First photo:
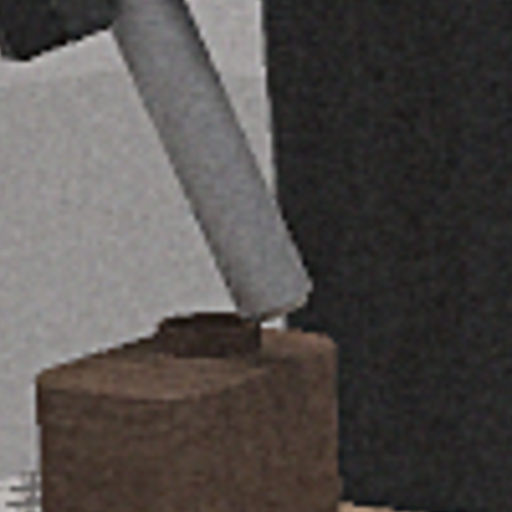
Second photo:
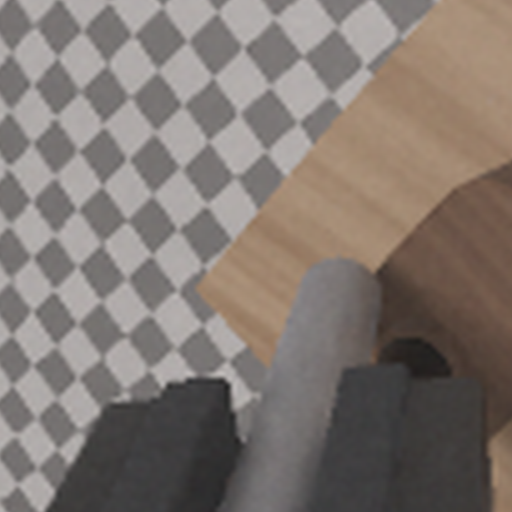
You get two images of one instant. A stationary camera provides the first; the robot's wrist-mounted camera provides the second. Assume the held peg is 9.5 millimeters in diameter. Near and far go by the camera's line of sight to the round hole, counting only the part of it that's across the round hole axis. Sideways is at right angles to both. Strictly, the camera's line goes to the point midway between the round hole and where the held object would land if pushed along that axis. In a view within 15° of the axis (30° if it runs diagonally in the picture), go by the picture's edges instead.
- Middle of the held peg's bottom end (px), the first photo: (280, 312)
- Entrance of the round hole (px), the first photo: (208, 323)
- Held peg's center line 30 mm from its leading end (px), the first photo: (178, 84)
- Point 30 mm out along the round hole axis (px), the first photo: (198, 83)
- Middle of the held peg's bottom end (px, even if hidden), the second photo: (341, 291)
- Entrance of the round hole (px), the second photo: (413, 378)
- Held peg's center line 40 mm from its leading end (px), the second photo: (296, 454)
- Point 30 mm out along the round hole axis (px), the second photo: (288, 472)
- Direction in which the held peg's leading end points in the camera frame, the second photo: [0.00, -0.47, 0.88]
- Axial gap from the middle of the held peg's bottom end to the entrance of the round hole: 3 mm
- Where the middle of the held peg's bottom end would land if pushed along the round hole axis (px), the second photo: (353, 284)
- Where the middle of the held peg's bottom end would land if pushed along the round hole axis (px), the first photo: (281, 337)

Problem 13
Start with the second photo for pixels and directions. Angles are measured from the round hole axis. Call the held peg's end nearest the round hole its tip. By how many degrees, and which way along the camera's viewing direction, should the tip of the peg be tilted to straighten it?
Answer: 14° toward the camera

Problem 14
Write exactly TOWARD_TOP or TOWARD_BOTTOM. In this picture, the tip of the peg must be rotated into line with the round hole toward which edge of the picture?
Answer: TOWARD_BOTTOM

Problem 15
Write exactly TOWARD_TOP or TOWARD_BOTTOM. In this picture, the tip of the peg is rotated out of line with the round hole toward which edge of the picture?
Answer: TOWARD_TOP
